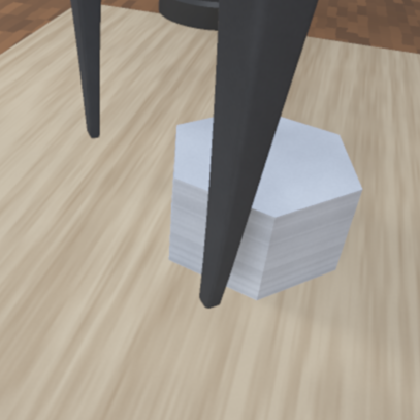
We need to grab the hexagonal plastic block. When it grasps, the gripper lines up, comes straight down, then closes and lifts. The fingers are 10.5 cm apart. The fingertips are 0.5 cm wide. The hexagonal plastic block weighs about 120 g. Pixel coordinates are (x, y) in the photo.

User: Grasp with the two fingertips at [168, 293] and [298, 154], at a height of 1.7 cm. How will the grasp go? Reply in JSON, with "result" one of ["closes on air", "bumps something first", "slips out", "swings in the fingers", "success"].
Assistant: {"result": "success"}
